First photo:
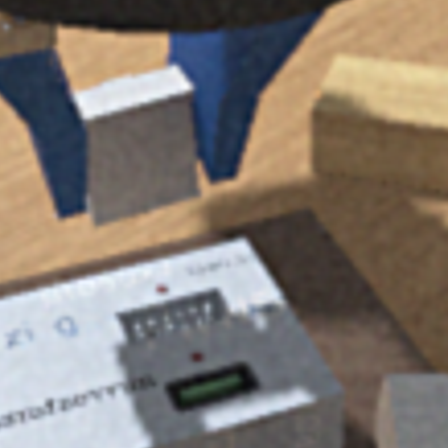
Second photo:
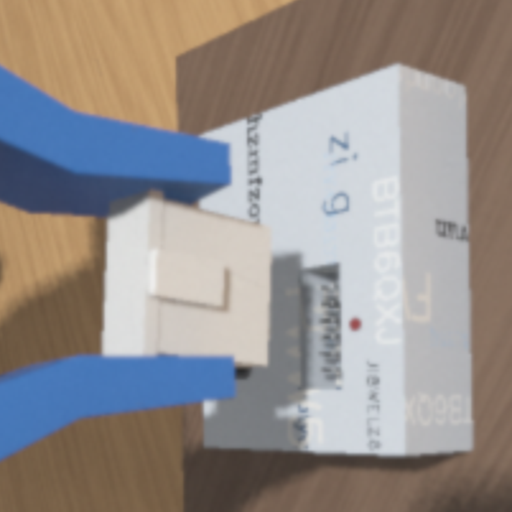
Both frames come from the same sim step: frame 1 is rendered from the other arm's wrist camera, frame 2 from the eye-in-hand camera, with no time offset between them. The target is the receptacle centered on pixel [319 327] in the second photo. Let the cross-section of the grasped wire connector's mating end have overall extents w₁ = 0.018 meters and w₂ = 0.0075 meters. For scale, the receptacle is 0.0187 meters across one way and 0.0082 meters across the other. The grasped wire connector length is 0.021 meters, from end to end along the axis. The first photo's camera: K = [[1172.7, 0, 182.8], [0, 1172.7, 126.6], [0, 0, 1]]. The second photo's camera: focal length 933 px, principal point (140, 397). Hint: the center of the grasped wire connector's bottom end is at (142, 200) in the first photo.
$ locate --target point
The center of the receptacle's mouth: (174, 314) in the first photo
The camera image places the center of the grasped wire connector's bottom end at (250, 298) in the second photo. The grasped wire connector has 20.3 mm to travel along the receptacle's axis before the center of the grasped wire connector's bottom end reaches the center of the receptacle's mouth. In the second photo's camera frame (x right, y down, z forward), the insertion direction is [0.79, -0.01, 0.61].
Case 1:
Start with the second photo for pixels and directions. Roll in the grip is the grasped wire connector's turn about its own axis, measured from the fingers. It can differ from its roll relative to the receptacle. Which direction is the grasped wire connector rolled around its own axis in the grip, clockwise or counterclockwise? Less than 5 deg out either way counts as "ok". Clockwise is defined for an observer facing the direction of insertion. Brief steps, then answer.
Across its leading end, its midline runs from (248, 366) to (253, 231)
Square in the fingers, that would run from (248, 366) to (253, 231)
So it's rolled about 0°
Final answer: ok

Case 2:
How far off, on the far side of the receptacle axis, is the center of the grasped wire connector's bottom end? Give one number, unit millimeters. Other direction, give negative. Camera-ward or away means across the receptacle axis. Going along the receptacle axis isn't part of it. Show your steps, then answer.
The second photo: leading end at (250, 298), receptacle at (319, 327)
The first photo: leading end at (142, 200), receptacle at (174, 314)
Let g be the gap along the axis, d the offset away from the second photo's camera, and s the offset downward in the second photo
s ≈ -3.4 mm
In the second photo it looks 9.2 mm out along the axis: 0.66 g + 0.75 d + 0.01 s = 9.2
In the first photo it looks 18.7 mm out along the axis: 0.76 g - 0.64 d + 0.1 s = 18.7
Solving: g = 20.3 mm, d = -5.6 mm
Final answer: -5.6

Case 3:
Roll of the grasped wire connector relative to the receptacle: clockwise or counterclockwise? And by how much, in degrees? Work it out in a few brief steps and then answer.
Across its leading end, its midline runs from (248, 366) to (253, 231)
Matched to the receptacle, that would run from (248, 366) to (253, 231)
So it's rolled about 0°
Final answer: 0 deg

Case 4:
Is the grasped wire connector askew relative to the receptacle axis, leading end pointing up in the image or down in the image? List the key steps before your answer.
Leading end at (250, 298)
20 mm back along its center line: (129, 277)
If it were straight, that would be at (129, 289)
The difference has a component of 12.2 px up in the image
At about 8.46 px/mm, that's 12.2 / 8.46 = 1.4 mm
Its back end leans asin(1.4 / 20) = 4° that way, so its leading end points down in the image
Final answer: Down
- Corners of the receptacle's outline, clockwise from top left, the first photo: (114, 313), (217, 287), (235, 316), (128, 344)
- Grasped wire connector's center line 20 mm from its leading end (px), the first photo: (125, 97)
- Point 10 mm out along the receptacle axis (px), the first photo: (172, 268)
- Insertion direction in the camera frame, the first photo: [0.04, 0.85, 0.53]
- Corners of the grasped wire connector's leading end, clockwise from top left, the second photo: (233, 235), (273, 226), (268, 365), (228, 367)
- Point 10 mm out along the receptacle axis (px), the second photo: (272, 325)
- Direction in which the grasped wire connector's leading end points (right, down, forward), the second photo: [0.79, 0.06, 0.61]
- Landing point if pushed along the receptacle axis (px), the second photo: (351, 306)
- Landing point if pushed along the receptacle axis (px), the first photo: (148, 296)

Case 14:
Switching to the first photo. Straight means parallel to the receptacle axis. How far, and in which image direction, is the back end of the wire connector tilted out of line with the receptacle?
4° to the left
